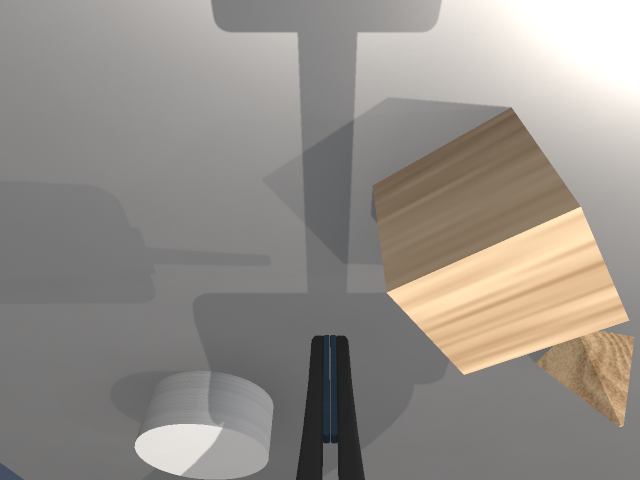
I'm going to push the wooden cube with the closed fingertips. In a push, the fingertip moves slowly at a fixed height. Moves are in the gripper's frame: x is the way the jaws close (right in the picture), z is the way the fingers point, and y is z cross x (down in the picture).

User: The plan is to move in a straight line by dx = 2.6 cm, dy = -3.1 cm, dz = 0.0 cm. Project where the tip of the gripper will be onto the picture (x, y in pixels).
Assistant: [423, 272]

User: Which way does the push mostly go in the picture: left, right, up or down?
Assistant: right

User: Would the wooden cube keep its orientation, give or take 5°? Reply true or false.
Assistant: false
